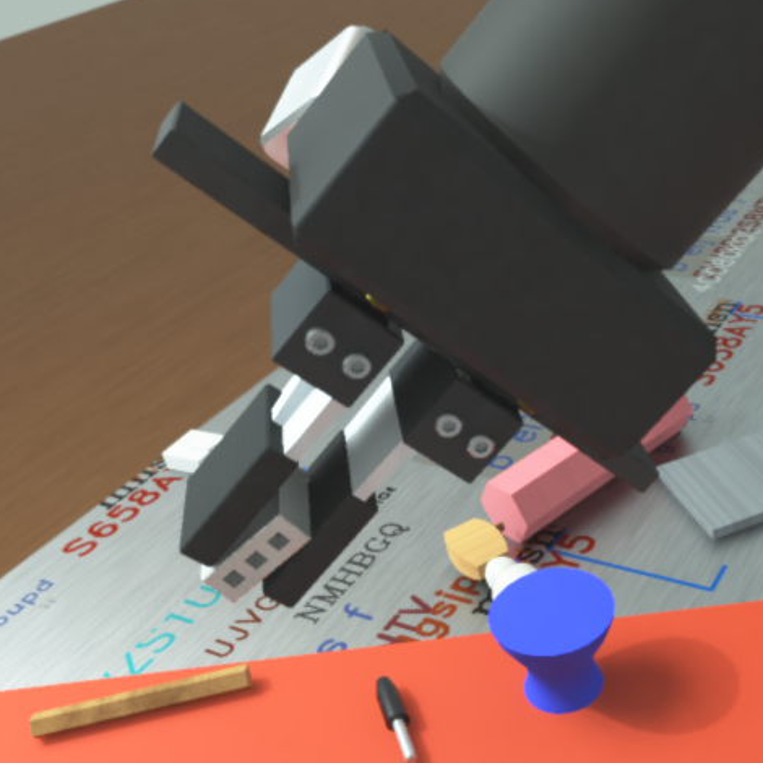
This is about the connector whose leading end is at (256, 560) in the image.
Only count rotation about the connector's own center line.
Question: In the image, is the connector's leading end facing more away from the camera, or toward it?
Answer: toward
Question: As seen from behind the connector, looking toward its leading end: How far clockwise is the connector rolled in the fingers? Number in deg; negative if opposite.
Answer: -9.4
